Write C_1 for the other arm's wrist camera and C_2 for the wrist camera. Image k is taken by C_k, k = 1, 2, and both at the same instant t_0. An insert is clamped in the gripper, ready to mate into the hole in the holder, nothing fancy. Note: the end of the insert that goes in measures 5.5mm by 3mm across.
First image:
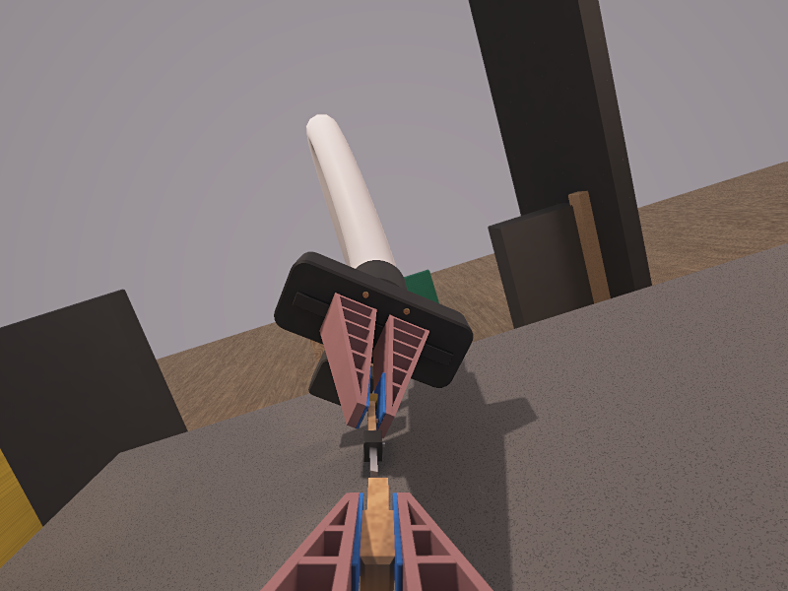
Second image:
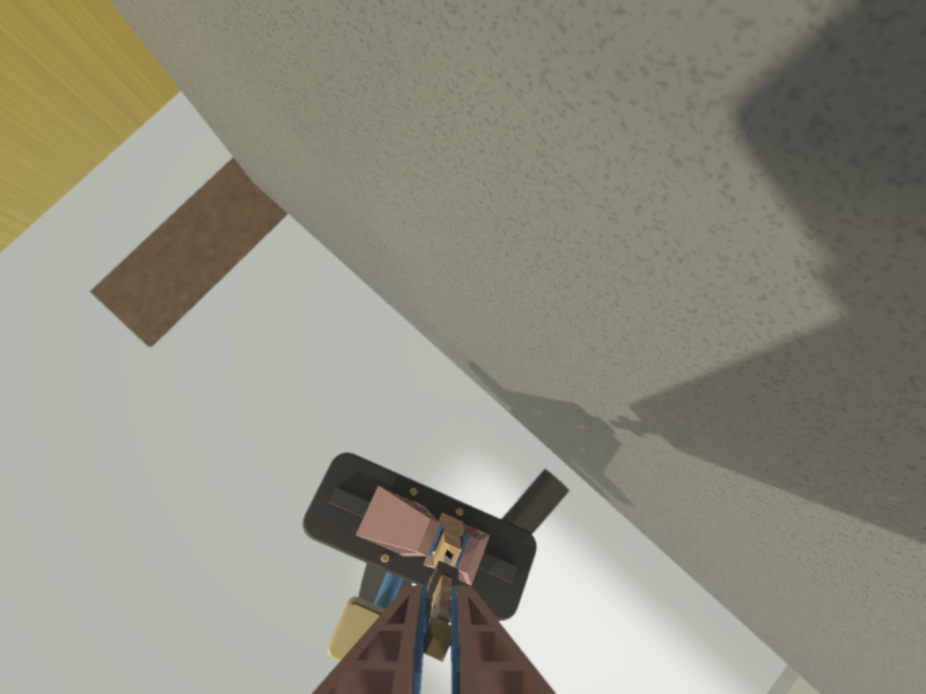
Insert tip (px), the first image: (374, 475)
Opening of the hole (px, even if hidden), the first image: (378, 489)
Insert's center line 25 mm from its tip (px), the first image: (372, 440)
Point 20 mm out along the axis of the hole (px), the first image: (378, 456)
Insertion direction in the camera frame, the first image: [0.03, 0.26, -0.96]
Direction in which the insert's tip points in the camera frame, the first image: [0.07, 0.26, -0.96]
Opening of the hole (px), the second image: (447, 557)
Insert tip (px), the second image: (444, 562)
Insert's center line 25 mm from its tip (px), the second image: (442, 587)
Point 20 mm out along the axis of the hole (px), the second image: (448, 577)
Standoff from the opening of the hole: 8.7 mm
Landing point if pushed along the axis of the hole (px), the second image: (444, 554)
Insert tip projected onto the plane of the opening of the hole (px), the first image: (373, 490)

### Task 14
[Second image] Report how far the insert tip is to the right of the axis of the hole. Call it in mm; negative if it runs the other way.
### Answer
-1.2

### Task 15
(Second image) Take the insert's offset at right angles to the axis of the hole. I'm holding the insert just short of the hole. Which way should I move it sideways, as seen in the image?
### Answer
Right.

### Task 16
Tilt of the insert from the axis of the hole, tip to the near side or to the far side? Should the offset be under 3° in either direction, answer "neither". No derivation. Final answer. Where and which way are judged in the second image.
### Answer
neither

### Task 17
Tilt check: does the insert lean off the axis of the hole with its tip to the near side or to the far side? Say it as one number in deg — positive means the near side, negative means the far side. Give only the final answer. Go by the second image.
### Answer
-1

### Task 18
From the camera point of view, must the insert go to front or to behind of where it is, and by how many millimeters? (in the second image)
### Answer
To behind, 1.5 mm

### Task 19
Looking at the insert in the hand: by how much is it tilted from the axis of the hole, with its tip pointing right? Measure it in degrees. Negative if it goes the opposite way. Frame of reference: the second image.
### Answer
2

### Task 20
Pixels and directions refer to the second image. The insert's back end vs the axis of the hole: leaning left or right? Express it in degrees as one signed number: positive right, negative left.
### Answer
-2
